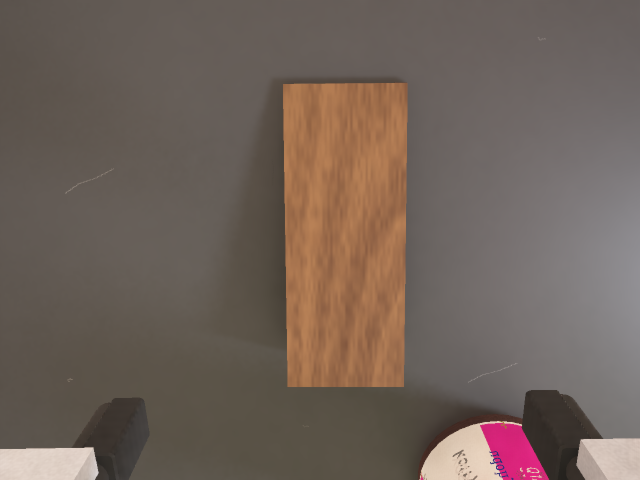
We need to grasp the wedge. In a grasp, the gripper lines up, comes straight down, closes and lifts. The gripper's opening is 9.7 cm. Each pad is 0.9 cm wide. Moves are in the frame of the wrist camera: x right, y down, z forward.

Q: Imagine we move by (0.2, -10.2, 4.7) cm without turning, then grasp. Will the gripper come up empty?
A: Yes

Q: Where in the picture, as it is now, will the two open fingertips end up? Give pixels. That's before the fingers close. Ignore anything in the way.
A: (197, 78) and (476, 70)

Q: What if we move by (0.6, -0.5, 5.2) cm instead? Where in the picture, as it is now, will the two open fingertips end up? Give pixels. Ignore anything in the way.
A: (212, 355) and (483, 349)

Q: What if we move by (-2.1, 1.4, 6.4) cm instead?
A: (148, 396) and (403, 391)
